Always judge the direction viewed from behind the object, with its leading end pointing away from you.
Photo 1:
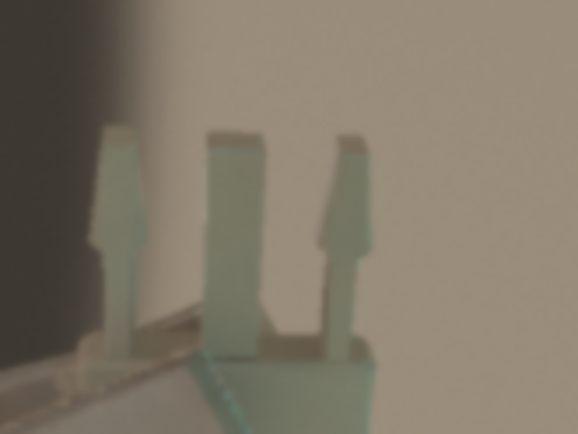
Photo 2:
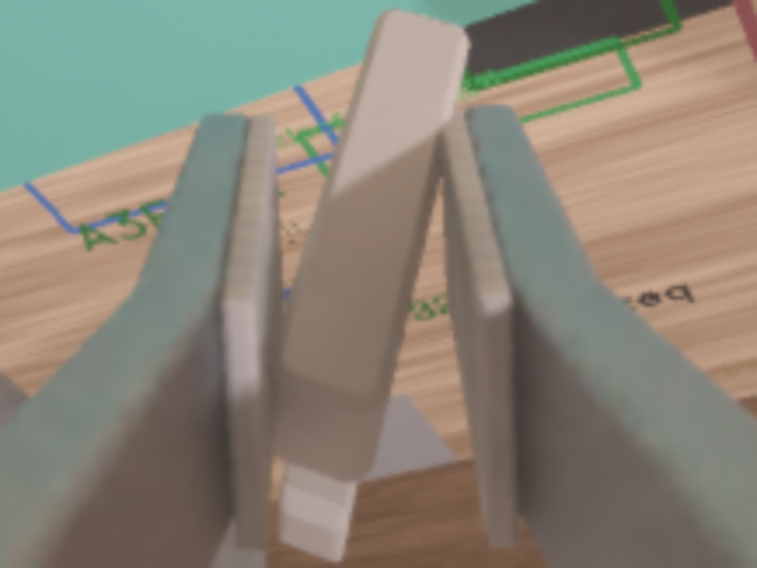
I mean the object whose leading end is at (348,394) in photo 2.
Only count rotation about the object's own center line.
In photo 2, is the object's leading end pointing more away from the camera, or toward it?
Away
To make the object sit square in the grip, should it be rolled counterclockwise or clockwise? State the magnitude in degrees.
Counterclockwise, 17 deg
